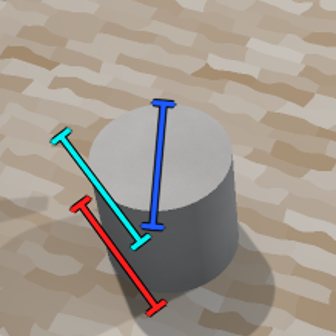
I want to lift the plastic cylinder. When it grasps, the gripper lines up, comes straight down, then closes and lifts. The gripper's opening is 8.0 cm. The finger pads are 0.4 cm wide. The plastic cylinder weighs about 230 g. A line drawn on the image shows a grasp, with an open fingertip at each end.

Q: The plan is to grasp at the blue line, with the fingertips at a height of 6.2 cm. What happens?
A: It's held firmly, and lifts cleanly.
